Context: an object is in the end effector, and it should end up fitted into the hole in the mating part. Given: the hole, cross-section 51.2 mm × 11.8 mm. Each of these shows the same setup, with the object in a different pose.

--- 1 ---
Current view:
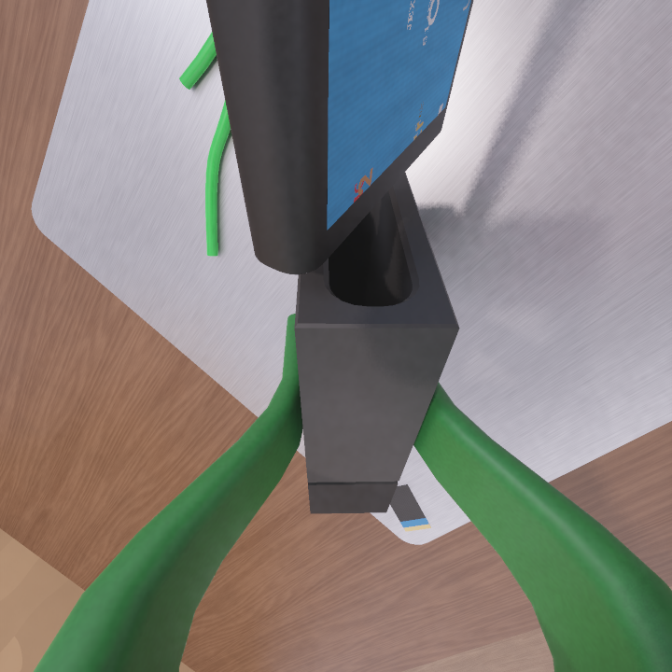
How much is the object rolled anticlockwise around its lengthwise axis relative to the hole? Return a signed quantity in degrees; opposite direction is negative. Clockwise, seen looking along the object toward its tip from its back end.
-31

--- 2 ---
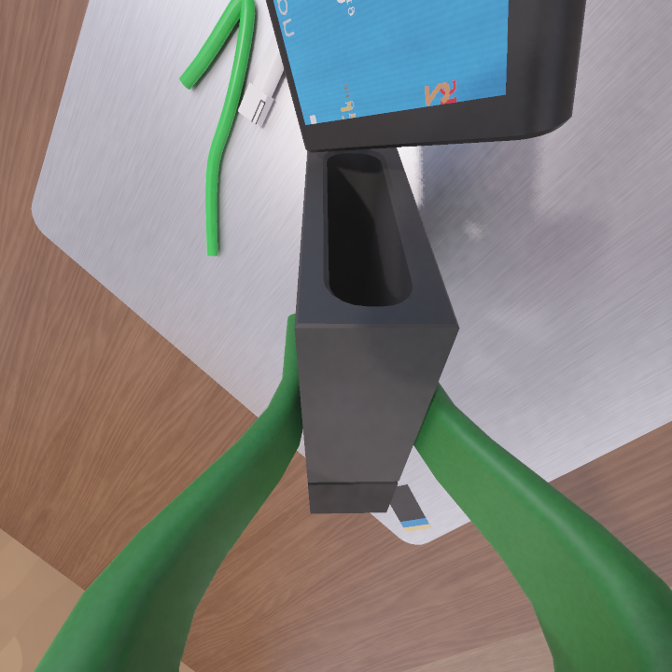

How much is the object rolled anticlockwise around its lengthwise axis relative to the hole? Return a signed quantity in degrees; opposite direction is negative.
41

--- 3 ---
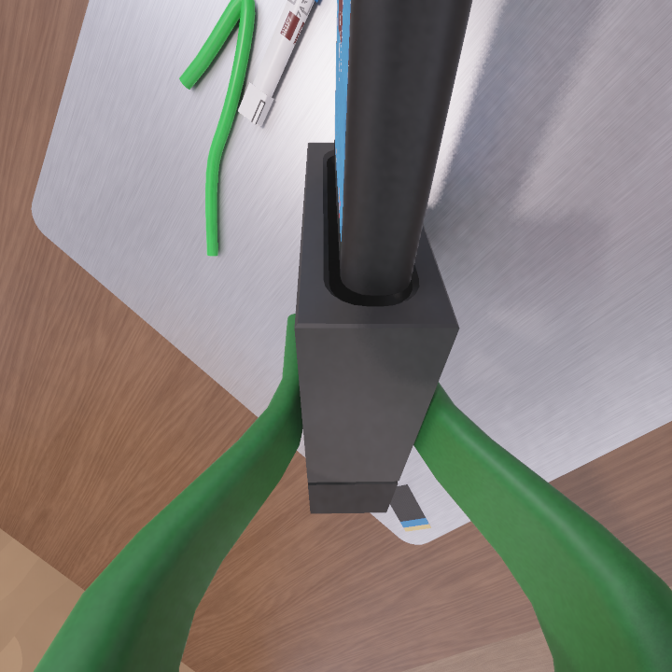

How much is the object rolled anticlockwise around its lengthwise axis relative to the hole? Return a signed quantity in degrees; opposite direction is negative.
0

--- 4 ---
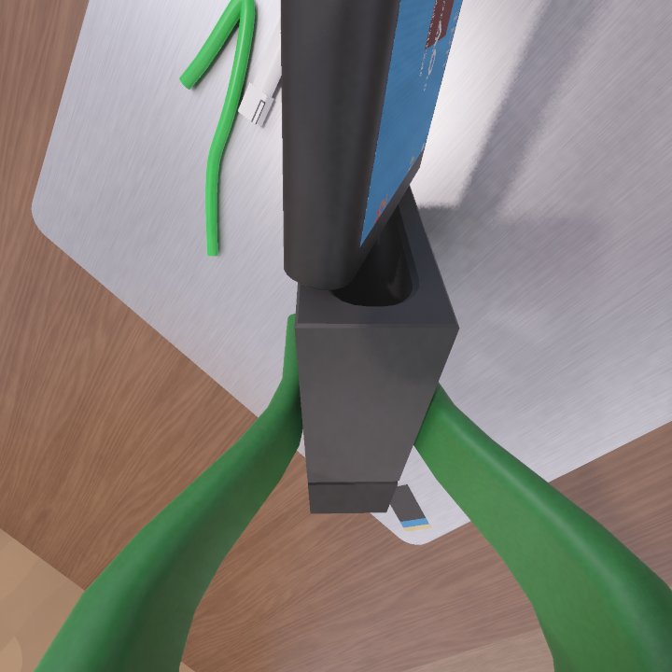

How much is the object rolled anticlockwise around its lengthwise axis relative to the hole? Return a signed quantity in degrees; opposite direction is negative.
-23

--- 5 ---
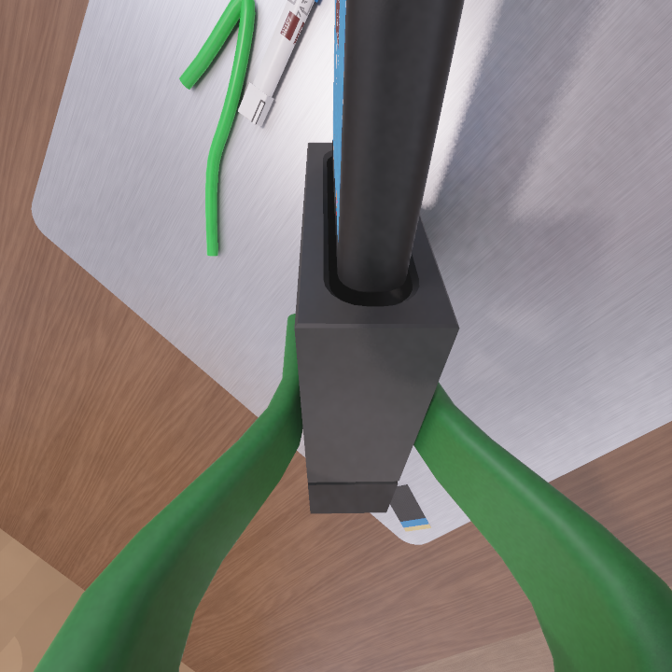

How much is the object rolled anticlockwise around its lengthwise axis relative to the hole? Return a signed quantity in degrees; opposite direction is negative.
0
